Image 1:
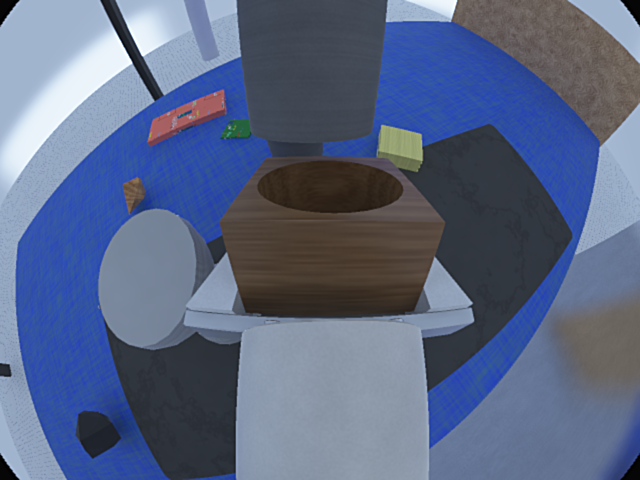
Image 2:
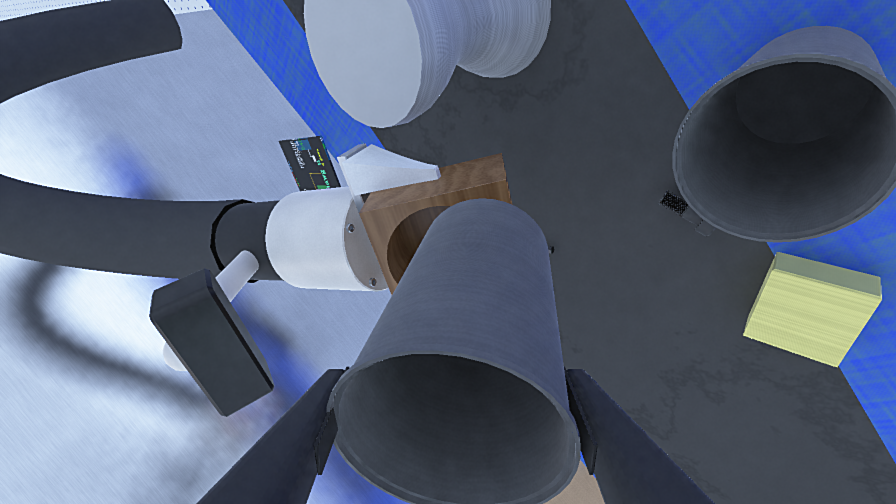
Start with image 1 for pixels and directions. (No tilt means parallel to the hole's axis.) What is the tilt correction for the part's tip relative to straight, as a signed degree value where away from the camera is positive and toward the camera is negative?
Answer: -6.9°
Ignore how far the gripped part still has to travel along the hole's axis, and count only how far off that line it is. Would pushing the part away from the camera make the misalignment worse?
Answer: Yes
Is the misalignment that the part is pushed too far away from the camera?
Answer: Yes
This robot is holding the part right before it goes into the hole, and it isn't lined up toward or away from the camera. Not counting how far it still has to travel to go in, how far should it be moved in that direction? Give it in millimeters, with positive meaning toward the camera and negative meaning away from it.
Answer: +21 mm
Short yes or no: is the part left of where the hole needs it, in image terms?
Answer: Yes
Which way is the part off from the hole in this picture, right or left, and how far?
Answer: Left, 8 mm
